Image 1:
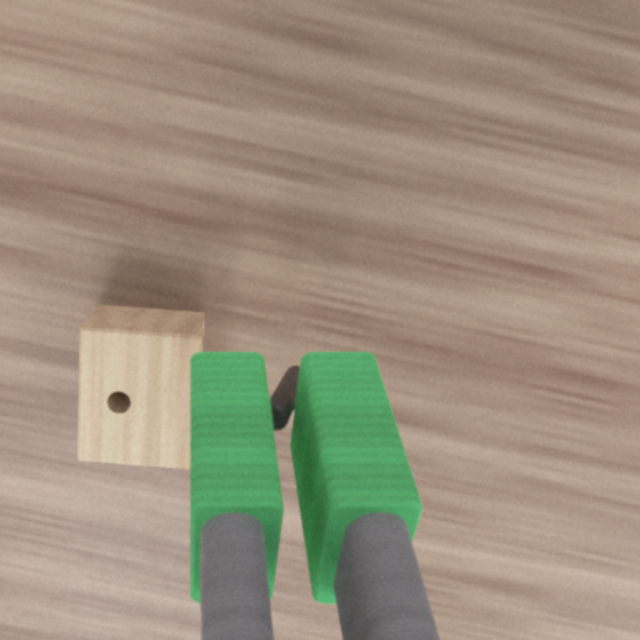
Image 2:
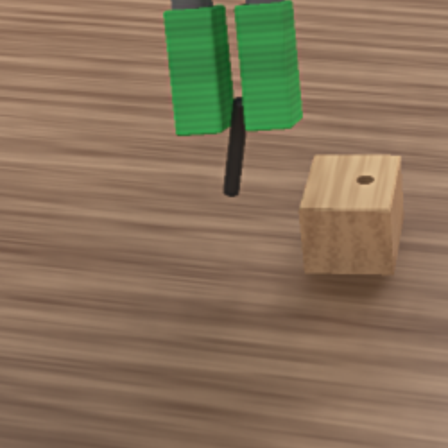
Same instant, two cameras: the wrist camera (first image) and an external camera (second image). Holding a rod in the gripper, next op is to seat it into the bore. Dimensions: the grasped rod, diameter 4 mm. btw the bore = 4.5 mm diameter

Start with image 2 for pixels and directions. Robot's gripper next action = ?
Swing the rod's back end 11° to the left and 6° away from the viewer, pivoting on its tip. Move the rod 33 mm to the right and 1 mm away from the viewer. Then slide it straight in.
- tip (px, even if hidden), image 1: (296, 375)
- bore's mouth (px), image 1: (118, 402)
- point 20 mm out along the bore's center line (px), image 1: (101, 446)
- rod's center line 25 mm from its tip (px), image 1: (276, 413)
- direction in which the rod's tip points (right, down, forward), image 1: [0.26, -0.21, 0.94]
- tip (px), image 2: (230, 193)
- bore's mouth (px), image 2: (365, 179)
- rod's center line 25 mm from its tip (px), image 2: (240, 108)
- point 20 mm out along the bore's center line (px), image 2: (360, 108)
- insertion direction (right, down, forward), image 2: [0.04, 0.84, 0.55]
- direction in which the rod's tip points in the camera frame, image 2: [-0.17, 0.77, 0.61]
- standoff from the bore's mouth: 0 mm
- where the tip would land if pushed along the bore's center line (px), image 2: (231, 195)
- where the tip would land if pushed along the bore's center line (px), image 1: (296, 374)
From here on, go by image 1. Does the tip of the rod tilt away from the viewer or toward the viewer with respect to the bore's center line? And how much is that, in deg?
away, 4°
